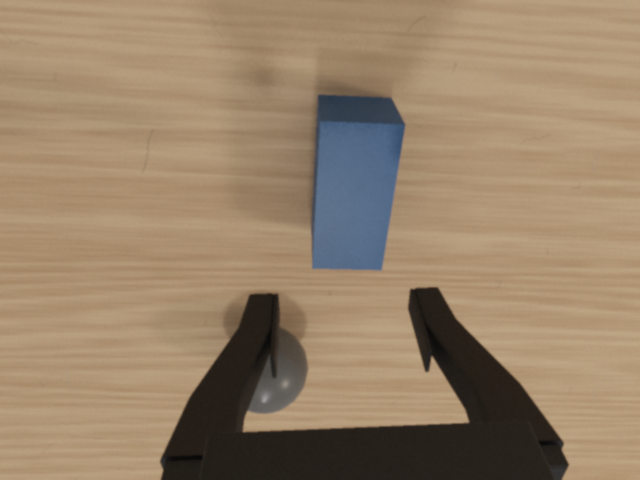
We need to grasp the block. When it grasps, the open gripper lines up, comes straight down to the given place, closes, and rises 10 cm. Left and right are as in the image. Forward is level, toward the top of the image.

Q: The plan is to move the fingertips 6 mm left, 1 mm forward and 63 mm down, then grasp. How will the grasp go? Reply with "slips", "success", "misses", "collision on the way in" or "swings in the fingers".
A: collision on the way in

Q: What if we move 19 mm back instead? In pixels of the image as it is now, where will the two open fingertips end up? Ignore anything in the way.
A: (281, 339) and (403, 335)

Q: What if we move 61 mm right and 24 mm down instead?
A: (434, 259) and (548, 255)

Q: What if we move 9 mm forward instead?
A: (278, 284) and (411, 279)

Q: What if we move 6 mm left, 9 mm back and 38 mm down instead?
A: (270, 260) and (376, 257)

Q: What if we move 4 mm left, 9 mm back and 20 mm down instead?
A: (272, 287) and (386, 283)

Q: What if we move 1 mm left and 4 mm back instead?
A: (278, 312) and (405, 307)

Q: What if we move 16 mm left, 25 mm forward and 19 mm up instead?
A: (217, 285) and (375, 279)

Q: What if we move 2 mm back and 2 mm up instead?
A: (279, 311) and (409, 306)
